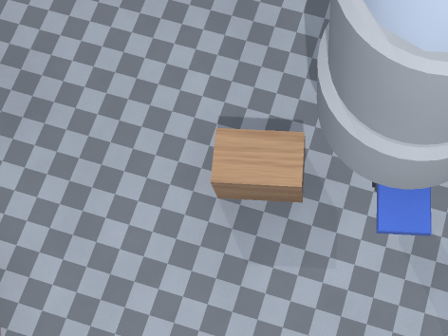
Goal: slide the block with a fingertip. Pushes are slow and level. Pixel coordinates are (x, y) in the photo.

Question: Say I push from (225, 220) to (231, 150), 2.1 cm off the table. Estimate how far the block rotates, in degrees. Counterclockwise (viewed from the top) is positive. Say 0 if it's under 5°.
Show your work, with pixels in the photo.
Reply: In the photo, it goes mostly up.
The center of mass is at (260, 166).
The push's line passes left of the center of mass.
Pushing up, left of the center of mass, turns it clockwise.
Answer: -52
